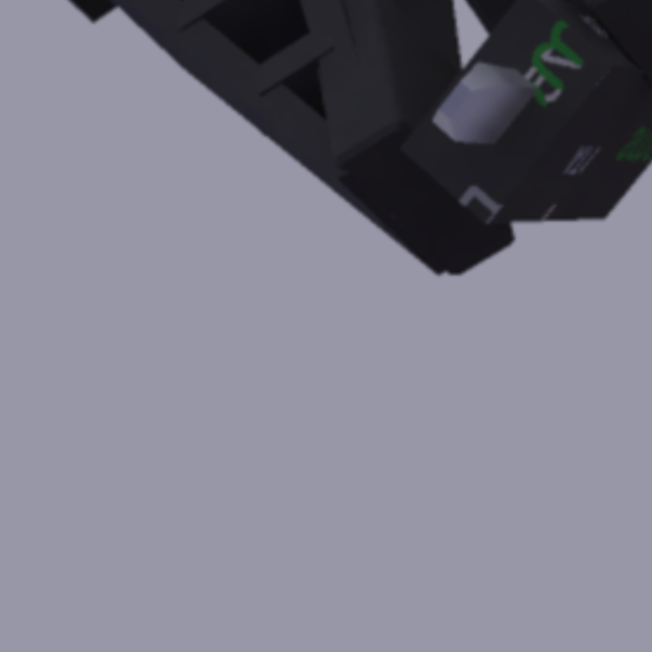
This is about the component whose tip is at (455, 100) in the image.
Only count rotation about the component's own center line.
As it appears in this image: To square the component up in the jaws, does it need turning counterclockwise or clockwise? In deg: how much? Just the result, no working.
clockwise, 20°
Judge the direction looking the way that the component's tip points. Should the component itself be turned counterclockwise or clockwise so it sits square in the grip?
counterclockwise
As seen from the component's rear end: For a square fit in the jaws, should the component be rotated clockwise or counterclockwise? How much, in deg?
counterclockwise, 20°
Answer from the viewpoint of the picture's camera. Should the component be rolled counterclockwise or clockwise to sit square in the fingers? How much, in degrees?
clockwise, 20°
